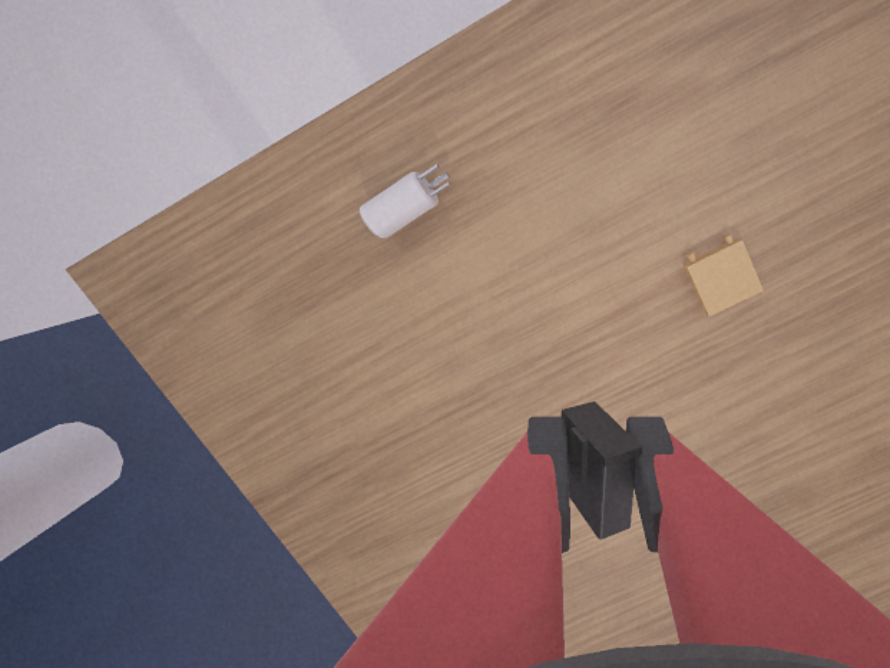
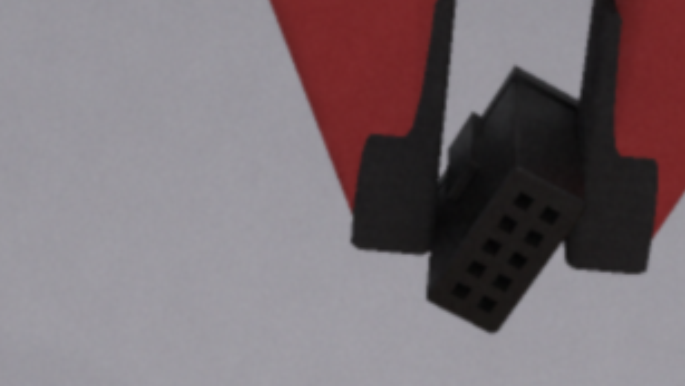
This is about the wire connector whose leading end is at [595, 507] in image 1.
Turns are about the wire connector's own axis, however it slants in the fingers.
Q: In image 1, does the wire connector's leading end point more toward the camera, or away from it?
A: away

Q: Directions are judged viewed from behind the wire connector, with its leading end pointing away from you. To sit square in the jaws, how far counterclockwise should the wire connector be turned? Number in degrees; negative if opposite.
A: -25
